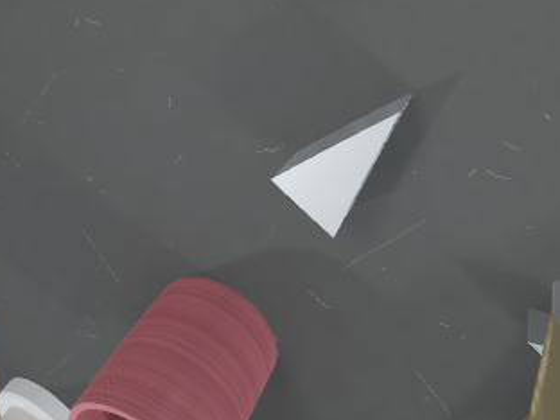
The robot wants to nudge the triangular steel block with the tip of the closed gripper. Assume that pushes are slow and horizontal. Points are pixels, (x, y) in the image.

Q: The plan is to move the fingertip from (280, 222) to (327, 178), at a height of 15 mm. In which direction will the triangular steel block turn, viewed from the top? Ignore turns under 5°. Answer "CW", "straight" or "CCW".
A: straight
